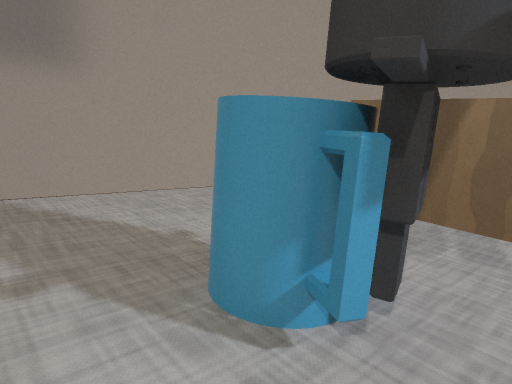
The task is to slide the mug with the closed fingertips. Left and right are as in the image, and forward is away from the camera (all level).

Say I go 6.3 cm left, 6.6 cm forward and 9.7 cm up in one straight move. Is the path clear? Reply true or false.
false
